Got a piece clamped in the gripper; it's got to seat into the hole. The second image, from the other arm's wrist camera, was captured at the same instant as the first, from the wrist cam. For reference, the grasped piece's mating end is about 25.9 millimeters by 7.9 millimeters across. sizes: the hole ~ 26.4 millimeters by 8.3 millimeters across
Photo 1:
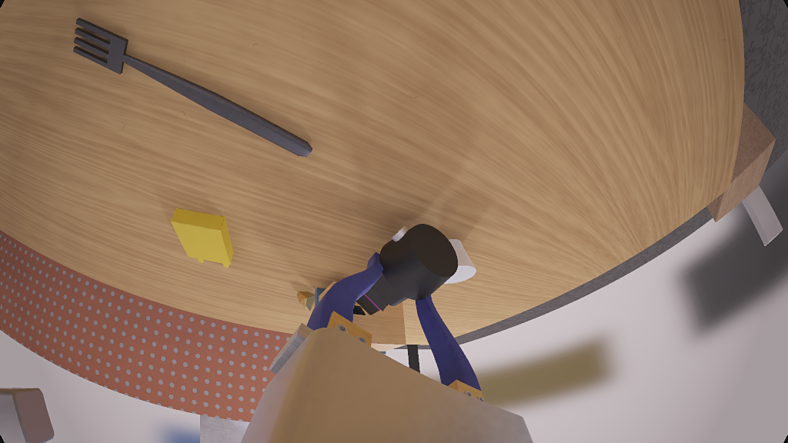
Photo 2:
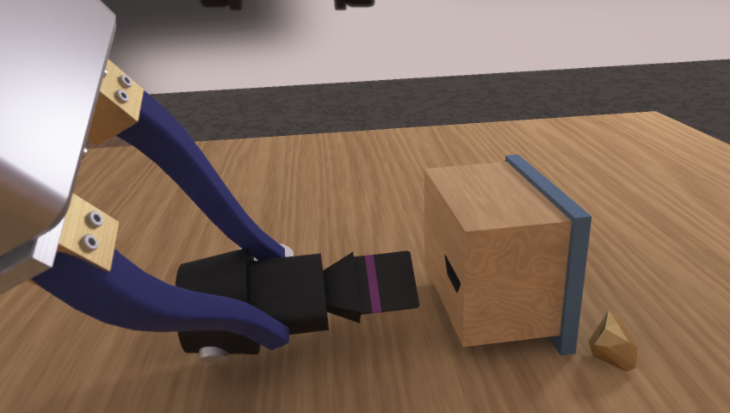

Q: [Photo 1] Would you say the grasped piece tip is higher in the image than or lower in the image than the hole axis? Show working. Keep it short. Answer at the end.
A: Leading end at (362, 302), hole at (352, 309)
Gap along the axis ≈ 16.2 mm
Pushed straight in, it lands at (354, 307)
Its miss has a component of 2.3 px toward the top of the picture
Scale that way ≈ 1.05 px/mm
Offset = 2.3 / 1.05 = 2.2 mm
So: higher

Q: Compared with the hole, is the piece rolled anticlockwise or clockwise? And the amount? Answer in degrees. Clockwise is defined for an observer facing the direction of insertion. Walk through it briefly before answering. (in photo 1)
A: Across its leading end, its midline runs from (352, 292) to (371, 312)
Matched to the hole, that would run from (349, 300) to (374, 304)
So it's rolled about 40° clockwise
So: 40 deg clockwise

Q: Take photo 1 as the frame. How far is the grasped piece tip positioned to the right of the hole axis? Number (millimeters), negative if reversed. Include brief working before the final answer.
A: Leading end at (362, 302), hole at (352, 309)
Gap along the axis ≈ 16.2 mm
Pushed straight in, it lands at (354, 307)
Its miss has a component of 2.1 px to the right
Scale that way ≈ 1.05 px/mm
Offset = 2.1 / 1.05 = 2.0 mm
So: 2.0

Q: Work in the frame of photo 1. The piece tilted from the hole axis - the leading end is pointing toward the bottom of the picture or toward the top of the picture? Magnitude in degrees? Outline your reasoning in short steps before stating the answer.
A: Leading end at (362, 302)
50 mm back along its center line: (393, 280)
If it were straight, that would be at (392, 281)
The difference has a component of 1.2 px toward the top of the picture
At about 1.27 px/mm, that's 1.2 / 1.27 = 0.9 mm
Its back end leans asin(0.9 / 50) = 1° that way, so its leading end points toward the bottom of the picture
So: 1 deg down
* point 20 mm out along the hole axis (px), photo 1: (361, 302)
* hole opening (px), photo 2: (452, 275)
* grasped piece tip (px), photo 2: (414, 281)
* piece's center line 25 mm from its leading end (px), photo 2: (356, 287)
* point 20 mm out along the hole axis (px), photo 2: (406, 280)
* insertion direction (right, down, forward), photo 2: [0.99, -0.09, 0.11]
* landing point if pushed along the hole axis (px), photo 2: (450, 277)
